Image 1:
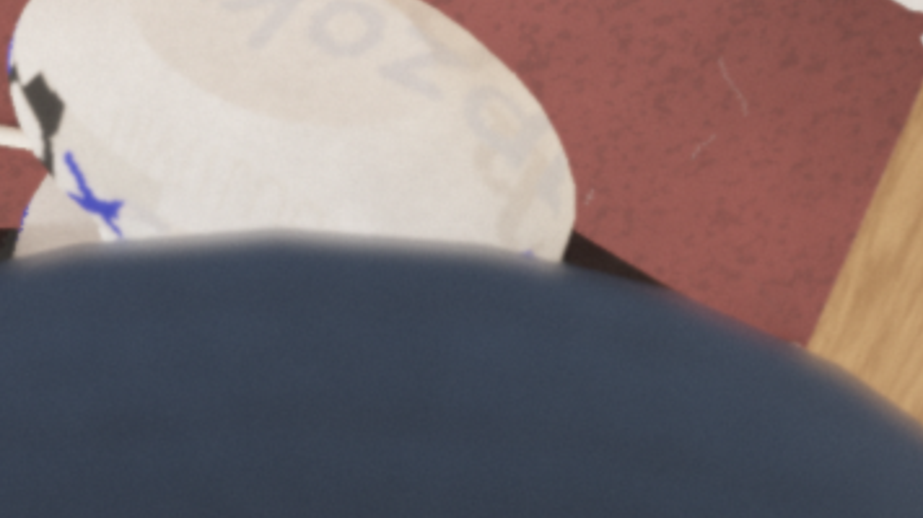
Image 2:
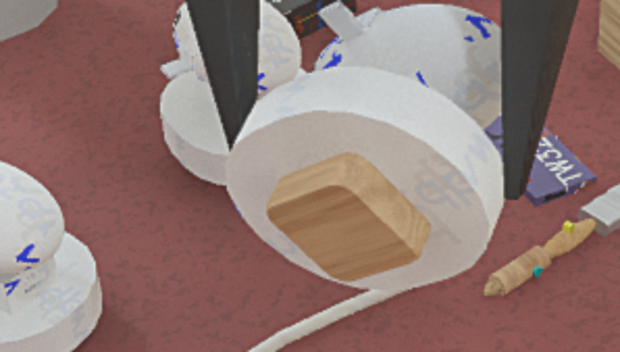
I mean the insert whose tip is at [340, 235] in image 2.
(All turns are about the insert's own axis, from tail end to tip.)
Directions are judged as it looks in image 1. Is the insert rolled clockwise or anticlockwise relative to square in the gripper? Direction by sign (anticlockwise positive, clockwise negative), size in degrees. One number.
-30.7
